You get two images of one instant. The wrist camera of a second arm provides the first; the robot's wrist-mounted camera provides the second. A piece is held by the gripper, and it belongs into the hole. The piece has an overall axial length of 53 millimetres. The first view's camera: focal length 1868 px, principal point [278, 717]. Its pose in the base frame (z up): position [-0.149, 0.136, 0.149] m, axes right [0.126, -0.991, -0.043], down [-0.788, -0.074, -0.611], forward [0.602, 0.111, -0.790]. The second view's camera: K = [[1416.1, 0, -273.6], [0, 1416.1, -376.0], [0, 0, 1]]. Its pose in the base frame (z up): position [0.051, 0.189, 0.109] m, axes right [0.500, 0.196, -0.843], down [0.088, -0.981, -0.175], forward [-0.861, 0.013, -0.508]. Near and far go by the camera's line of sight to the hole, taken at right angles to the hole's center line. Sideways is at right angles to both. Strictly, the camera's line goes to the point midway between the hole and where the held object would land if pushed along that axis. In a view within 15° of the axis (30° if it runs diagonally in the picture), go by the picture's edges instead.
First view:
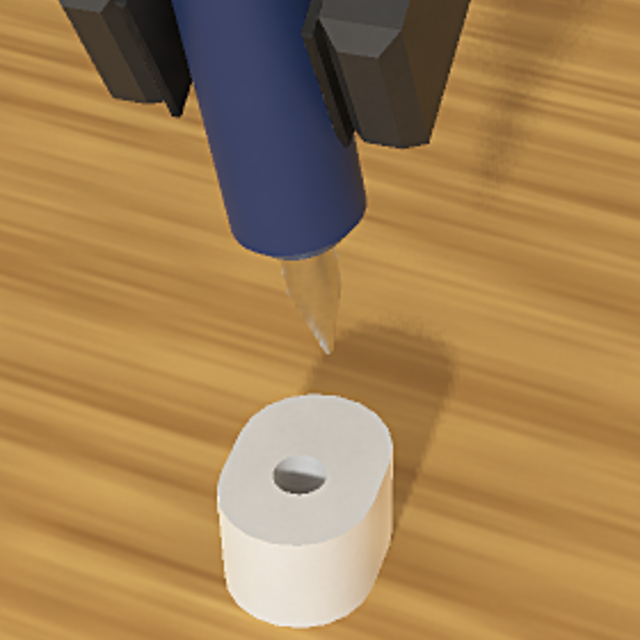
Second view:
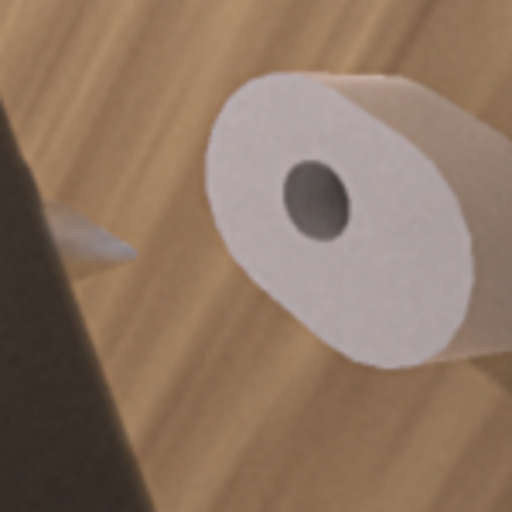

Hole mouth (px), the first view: [299, 474]
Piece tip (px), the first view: [329, 351]
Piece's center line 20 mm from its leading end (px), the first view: [289, 171]
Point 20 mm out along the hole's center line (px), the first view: [292, 323]
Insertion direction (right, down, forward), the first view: [0.04, 0.61, 0.79]
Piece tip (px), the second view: [132, 254]
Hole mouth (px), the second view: [315, 200]
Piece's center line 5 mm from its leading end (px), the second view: [83, 247]
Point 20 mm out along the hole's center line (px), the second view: [124, 210]
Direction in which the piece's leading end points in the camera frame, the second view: [0.79, 0.32, 0.52]
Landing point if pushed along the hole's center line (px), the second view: [298, 242]
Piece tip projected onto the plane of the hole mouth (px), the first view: [332, 482]

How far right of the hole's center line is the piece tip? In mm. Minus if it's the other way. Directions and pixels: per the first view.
3

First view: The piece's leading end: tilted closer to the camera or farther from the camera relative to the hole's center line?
Closer

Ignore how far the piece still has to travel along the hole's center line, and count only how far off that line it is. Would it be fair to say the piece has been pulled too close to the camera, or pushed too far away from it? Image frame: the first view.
pulled

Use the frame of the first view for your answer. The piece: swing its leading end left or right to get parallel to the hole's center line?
Left

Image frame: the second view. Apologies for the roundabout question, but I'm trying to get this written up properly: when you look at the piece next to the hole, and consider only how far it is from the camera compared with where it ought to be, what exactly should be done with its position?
Move it closer to the camera
